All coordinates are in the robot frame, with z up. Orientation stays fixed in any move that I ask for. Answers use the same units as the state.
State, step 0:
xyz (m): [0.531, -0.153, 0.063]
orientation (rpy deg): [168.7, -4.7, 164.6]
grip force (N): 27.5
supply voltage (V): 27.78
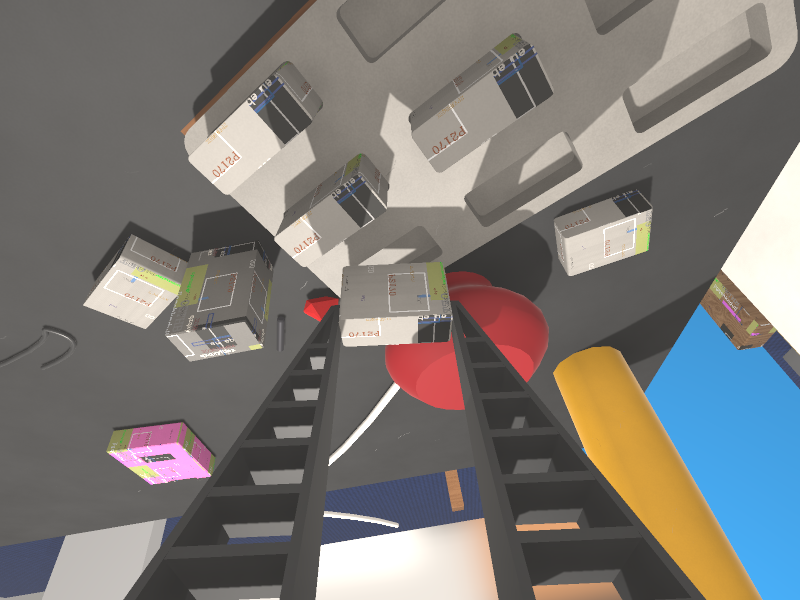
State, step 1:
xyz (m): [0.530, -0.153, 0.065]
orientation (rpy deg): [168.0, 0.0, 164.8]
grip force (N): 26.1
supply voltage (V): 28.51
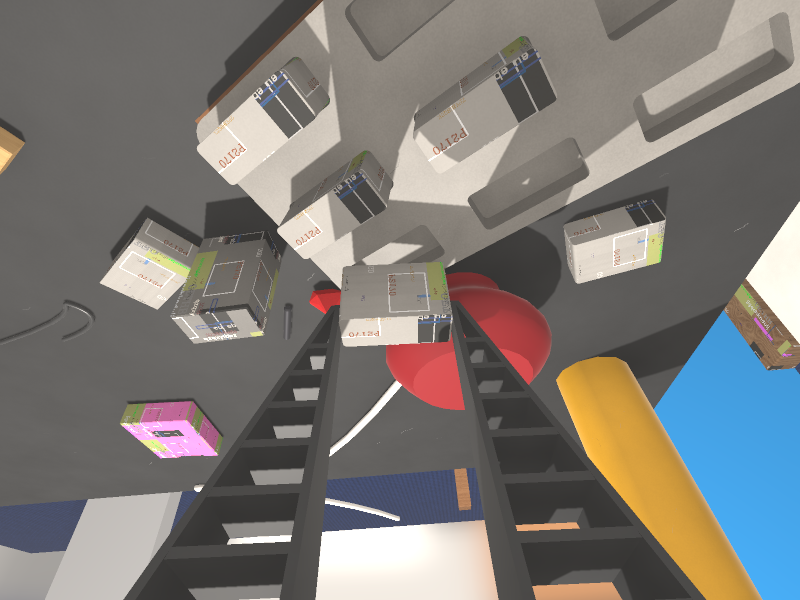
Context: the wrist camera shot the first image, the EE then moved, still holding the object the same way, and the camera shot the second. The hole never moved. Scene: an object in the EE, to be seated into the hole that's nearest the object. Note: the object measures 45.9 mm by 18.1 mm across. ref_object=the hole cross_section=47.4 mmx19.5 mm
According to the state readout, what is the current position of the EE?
[0.530, -0.153, 0.065]

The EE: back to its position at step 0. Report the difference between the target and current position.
[0.001, 0.000, -0.002]
